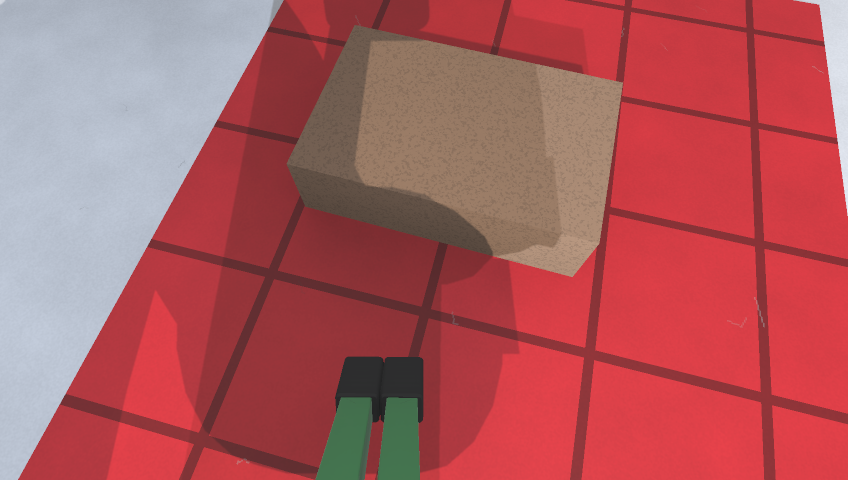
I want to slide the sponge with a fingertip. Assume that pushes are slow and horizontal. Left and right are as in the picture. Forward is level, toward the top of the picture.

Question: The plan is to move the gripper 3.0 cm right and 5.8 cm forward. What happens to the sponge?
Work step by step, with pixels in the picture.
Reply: The push goes from (384, 369) to (484, 185).
In the picture, it goes mostly up.
The center of mass is at (459, 146).
The push's line passes right of the center of mass.
Pushing up, right of the center of mass, turns it counterclockwise.
Answer: It slides, and turns counterclockwise by about 20° (seen from above).

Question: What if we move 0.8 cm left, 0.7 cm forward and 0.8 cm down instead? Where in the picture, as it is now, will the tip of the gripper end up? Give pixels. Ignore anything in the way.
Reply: (359, 349)

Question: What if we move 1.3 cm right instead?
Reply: (433, 369)

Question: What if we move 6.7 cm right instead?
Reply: (634, 369)

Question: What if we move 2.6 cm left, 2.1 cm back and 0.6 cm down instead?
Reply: (284, 453)
